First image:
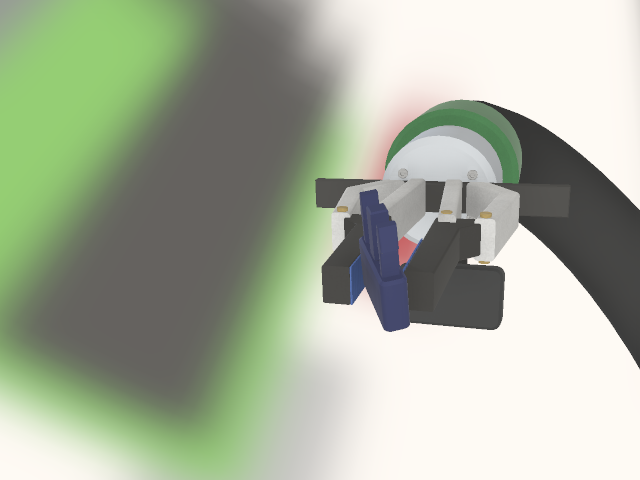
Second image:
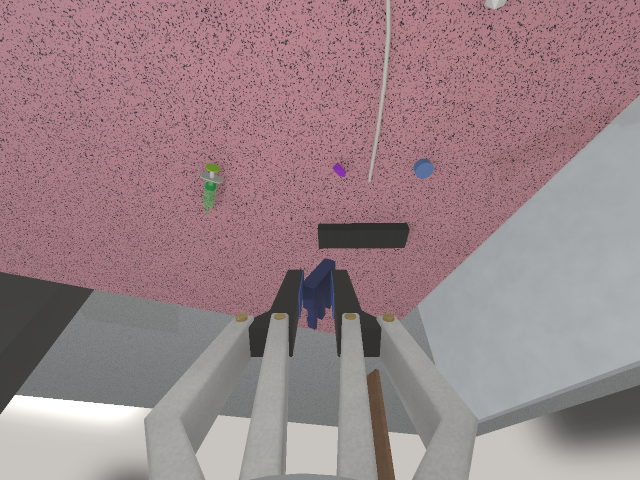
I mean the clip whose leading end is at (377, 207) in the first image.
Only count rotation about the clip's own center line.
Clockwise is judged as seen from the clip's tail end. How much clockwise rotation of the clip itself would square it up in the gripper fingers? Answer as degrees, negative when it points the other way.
-28
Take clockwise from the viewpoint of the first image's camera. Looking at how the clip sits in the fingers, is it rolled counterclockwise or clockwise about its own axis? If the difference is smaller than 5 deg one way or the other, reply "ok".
counterclockwise
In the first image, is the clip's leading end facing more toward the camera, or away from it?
toward
